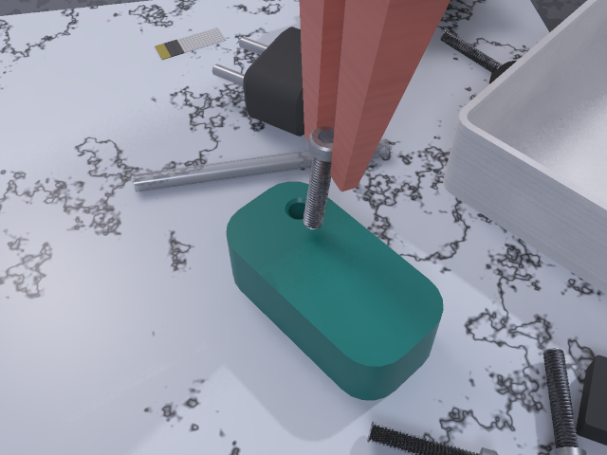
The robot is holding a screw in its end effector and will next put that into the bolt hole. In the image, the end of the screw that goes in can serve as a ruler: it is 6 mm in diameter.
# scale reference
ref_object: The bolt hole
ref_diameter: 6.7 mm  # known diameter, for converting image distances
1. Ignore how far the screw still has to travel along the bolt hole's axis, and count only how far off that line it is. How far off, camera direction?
8.5 mm too close to the camera.

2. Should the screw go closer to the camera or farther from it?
Farther

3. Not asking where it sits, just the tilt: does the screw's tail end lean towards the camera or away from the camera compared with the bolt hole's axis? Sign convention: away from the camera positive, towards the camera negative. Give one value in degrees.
+3

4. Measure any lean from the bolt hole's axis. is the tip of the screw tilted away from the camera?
no

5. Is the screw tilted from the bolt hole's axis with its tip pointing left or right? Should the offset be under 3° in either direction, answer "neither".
left

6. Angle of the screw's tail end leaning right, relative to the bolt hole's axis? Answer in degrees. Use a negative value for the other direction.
+6

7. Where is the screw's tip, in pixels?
(312, 222)

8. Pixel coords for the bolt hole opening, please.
(299, 208)

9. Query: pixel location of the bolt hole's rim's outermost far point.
(299, 200)

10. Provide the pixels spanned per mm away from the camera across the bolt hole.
2.5

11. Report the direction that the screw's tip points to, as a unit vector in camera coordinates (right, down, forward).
[-0.10, 0.63, 0.77]

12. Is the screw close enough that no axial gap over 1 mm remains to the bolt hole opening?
no

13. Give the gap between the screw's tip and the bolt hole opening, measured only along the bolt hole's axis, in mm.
4.1 mm

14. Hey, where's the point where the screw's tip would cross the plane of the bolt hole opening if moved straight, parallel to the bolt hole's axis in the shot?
(312, 230)

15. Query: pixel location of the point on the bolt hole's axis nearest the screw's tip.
(299, 200)

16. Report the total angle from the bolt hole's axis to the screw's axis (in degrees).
7°
